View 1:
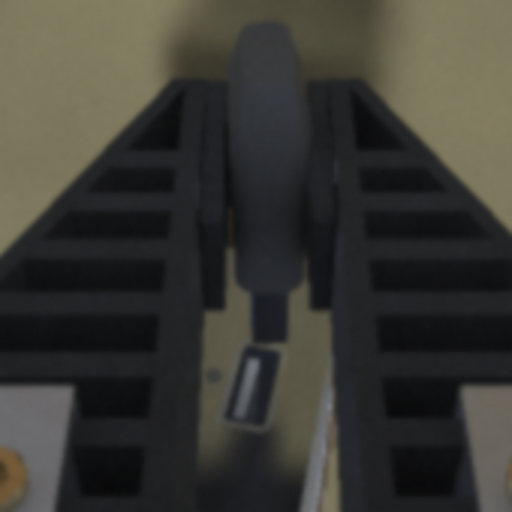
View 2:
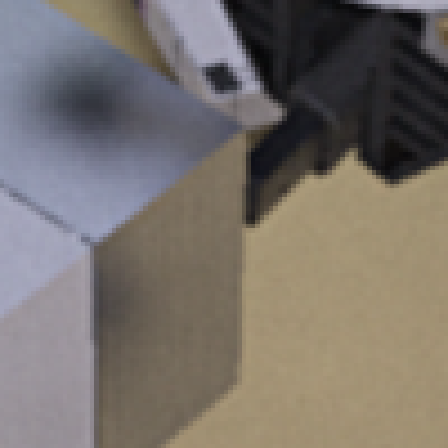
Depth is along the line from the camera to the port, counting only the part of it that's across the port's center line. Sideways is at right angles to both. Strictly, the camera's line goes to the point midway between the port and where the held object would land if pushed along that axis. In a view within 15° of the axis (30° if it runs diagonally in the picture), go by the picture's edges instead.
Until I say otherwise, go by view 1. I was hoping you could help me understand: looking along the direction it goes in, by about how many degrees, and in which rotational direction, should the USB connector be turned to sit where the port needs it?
14° clockwise

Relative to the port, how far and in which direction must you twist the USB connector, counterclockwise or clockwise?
Twist it 14° clockwise.

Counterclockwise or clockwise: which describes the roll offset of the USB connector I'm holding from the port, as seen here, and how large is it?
Counterclockwise, 14°.

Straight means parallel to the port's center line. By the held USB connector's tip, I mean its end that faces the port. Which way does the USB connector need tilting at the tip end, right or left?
Left

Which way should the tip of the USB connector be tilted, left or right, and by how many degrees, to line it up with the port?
Left, 3 degrees

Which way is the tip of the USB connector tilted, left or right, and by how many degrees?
Right, 3 degrees

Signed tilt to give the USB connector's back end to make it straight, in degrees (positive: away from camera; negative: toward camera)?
+8°

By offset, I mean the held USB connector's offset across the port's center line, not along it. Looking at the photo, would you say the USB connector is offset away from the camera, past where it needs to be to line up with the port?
Yes

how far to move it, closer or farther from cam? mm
closer, 4 mm

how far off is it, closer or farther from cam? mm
farther, 4 mm

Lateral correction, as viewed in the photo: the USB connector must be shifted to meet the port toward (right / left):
Left
